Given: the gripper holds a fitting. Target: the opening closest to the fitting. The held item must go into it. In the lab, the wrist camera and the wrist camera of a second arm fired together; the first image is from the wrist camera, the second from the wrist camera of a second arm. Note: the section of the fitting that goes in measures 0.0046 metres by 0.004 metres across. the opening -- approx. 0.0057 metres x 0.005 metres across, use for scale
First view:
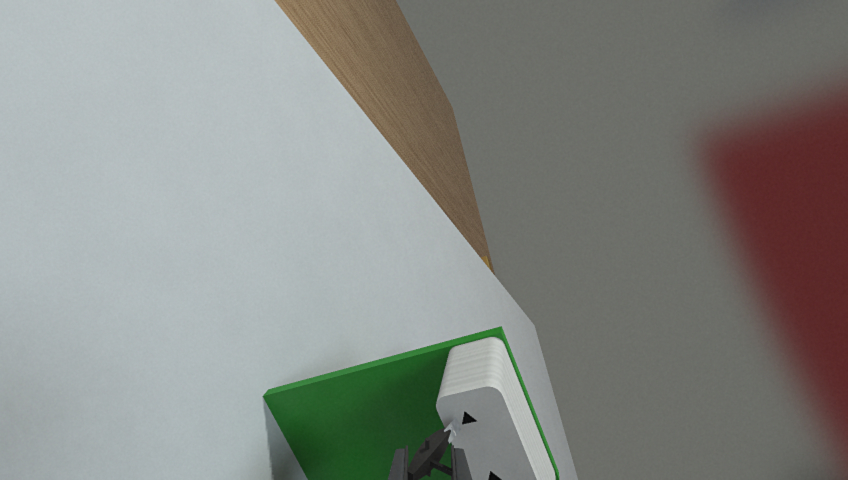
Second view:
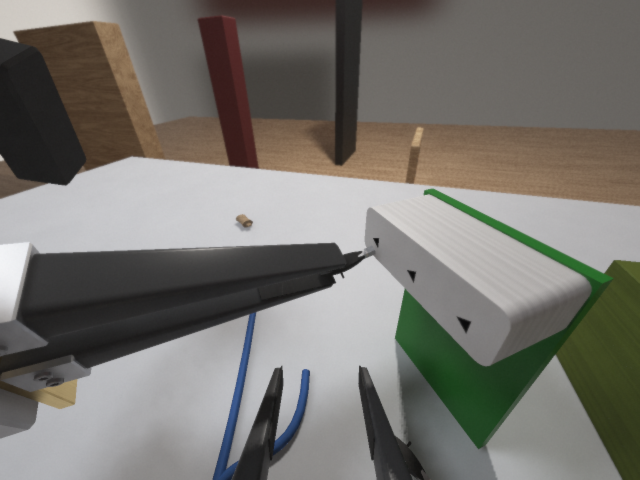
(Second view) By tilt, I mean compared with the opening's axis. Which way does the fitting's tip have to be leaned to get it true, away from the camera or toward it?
Away
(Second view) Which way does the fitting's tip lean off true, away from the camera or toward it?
Toward
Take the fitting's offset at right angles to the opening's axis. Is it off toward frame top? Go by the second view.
No
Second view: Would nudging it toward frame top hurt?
No
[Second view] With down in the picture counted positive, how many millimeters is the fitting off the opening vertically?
3.5 mm
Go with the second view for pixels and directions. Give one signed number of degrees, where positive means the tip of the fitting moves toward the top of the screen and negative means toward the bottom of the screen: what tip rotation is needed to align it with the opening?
-9
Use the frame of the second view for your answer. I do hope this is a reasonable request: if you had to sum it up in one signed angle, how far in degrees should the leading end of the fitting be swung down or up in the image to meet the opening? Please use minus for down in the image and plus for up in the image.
-9°
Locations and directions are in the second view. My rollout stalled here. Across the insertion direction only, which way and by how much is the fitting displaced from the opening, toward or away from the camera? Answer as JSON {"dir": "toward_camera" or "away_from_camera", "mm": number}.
{"dir": "away_from_camera", "mm": 2.9}
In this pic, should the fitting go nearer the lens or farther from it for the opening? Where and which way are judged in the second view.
Nearer
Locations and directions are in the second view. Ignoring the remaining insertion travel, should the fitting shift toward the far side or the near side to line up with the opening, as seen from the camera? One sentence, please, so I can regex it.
It should shift toward the near side.
